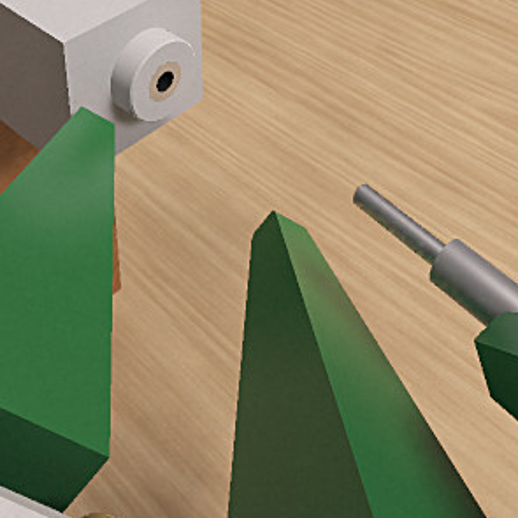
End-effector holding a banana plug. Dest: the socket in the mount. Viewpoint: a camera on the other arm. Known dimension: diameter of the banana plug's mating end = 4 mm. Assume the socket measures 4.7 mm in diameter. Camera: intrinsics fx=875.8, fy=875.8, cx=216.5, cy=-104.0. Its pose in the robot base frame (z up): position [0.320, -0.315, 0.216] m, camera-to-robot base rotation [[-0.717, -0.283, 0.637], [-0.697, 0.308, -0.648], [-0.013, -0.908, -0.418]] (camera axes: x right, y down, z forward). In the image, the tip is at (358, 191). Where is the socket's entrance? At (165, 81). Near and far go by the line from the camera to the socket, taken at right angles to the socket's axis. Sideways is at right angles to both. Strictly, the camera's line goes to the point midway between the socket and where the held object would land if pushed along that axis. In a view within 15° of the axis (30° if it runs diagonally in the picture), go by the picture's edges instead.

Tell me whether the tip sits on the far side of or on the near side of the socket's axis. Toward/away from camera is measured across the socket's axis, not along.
Far side

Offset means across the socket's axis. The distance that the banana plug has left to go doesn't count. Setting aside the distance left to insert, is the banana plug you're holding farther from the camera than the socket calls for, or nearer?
Farther

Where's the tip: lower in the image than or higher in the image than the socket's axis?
Higher

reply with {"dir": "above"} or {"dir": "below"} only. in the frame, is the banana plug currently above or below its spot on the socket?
{"dir": "above"}

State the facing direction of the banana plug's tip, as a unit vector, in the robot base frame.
[0.99, -0.09, 0.07]

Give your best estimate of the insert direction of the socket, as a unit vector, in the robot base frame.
[1.00, 0.00, 0.00]

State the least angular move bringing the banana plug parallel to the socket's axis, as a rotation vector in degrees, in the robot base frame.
[0, 4, 5]

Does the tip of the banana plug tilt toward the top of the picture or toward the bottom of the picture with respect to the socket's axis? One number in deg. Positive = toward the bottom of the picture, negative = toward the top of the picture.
-6.6

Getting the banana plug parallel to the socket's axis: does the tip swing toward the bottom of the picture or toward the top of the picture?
Down

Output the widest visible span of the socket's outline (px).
24

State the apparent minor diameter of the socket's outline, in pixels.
14

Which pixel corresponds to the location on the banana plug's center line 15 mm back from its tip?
(429, 248)

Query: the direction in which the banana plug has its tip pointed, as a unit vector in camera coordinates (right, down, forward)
[-0.65, -0.37, 0.66]

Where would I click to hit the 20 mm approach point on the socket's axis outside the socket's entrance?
(236, 125)

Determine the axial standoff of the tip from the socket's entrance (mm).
47

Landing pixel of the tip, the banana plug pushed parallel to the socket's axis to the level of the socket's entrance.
(171, 78)

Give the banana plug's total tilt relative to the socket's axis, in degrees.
6.6
